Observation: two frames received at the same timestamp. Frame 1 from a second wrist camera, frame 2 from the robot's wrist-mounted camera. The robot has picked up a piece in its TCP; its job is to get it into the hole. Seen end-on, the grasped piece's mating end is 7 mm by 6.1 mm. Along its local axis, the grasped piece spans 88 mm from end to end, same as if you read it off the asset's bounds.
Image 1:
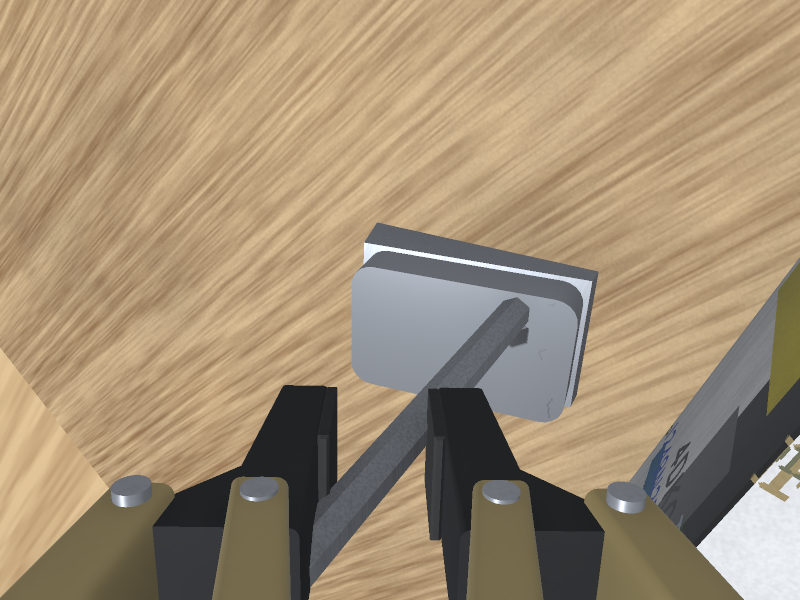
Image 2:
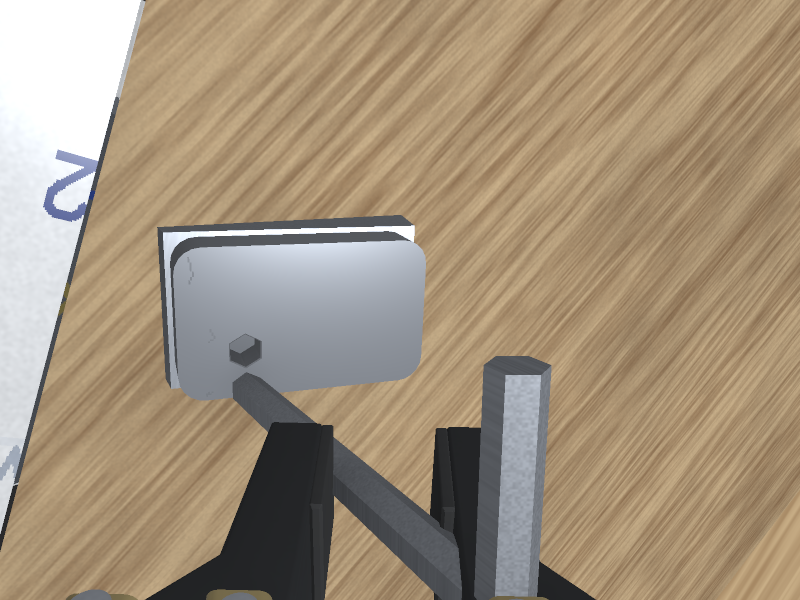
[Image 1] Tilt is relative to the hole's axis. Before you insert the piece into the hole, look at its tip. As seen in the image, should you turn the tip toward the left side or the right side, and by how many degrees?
The left side, 10 degrees
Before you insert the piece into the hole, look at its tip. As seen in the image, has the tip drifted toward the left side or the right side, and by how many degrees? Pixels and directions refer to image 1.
The right side, 10 degrees
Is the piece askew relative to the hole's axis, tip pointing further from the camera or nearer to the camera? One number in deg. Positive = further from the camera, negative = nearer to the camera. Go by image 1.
-6
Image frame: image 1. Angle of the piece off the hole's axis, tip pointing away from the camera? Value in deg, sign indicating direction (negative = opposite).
-6
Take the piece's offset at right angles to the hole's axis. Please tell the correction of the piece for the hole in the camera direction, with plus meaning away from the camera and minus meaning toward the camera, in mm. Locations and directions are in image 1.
+7.1 mm
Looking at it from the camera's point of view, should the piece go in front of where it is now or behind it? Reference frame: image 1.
behind
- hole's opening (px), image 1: (513, 333)
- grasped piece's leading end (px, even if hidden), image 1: (516, 310)
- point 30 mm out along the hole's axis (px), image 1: (483, 405)
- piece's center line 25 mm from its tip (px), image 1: (467, 367)
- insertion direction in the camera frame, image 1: [0.33, -0.42, 0.85]
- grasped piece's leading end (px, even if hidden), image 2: (246, 387)
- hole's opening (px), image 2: (245, 351)
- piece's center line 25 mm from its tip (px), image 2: (293, 429)
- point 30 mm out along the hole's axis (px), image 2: (272, 411)
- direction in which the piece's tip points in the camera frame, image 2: [-0.52, -0.20, 0.83]
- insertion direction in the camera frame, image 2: [-0.35, -0.28, 0.90]
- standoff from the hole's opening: 2.3 mm
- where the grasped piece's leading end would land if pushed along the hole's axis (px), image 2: (244, 383)
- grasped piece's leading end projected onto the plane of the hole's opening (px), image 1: (518, 305)
